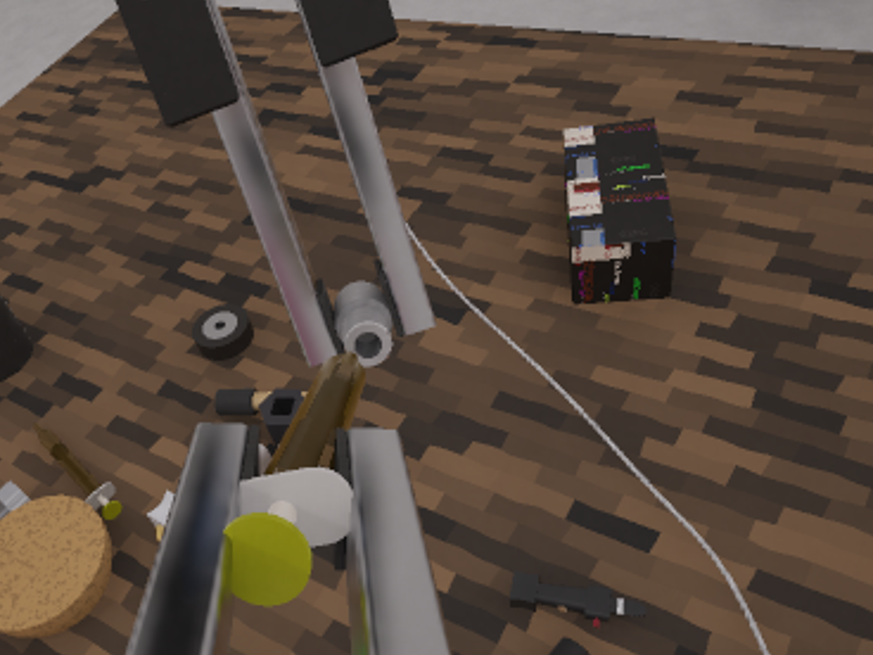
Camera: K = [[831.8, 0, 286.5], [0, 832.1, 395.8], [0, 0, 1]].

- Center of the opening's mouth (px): [368, 345]
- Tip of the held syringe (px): [349, 360]
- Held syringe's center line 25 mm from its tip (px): [337, 388]
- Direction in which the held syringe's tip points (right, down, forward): [0.18, -0.29, 0.94]
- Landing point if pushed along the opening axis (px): [348, 352]
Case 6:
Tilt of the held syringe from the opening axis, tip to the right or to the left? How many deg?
8 degrees right
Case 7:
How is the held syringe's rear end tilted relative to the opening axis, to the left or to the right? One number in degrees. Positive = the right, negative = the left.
-8
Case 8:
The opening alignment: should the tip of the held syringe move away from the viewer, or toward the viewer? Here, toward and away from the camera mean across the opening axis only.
Toward
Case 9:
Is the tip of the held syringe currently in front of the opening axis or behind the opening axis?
Behind
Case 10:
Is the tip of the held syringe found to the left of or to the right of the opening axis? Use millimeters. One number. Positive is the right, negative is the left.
-5
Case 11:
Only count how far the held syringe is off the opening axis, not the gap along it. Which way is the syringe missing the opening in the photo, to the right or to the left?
It's missing it to the left.
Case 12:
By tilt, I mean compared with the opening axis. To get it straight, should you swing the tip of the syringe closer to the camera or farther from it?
closer
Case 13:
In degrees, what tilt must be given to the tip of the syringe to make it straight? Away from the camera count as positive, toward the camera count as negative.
-6°
